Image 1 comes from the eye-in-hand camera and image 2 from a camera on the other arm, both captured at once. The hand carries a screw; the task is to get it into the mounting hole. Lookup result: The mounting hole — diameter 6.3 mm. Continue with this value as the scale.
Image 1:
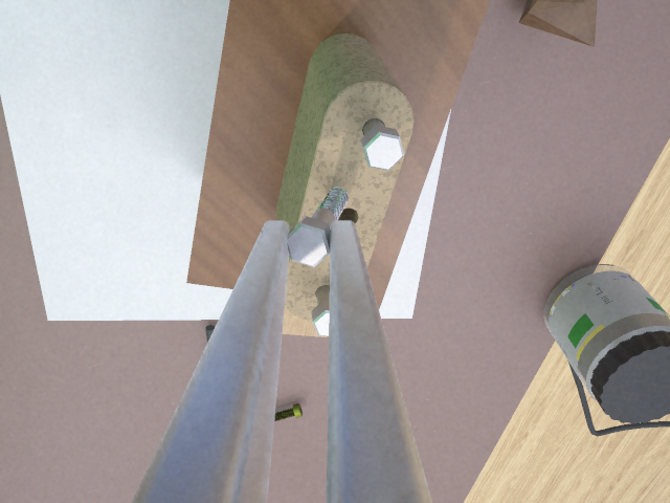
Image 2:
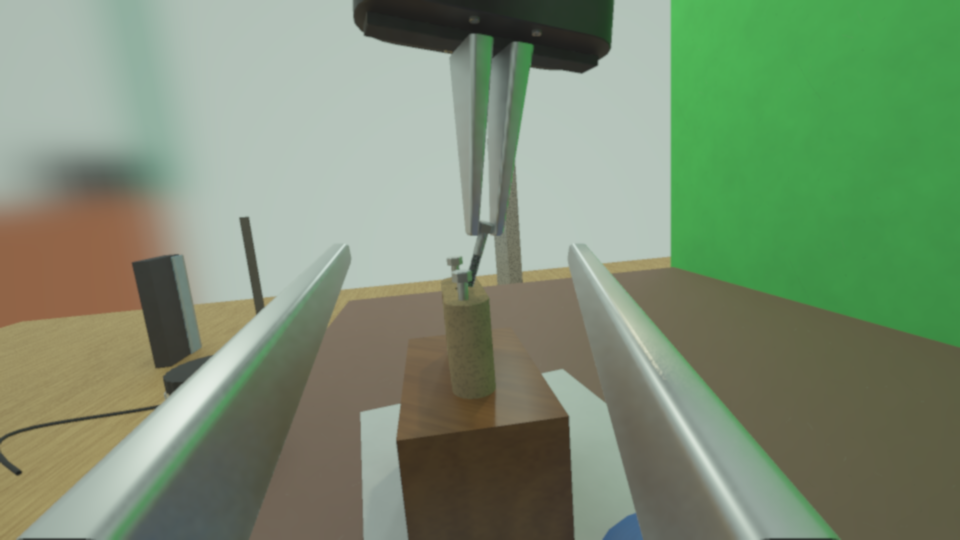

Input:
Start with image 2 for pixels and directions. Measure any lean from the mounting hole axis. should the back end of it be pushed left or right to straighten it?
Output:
left
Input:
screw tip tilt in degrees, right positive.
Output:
-20
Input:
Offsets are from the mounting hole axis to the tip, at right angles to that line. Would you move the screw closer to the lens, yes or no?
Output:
No
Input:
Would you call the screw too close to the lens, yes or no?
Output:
Yes
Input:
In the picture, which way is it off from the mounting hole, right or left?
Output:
right
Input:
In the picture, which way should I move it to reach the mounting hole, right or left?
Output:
left
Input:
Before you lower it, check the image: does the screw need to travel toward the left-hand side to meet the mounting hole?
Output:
Yes
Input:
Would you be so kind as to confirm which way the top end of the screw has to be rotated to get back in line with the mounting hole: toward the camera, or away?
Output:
Away
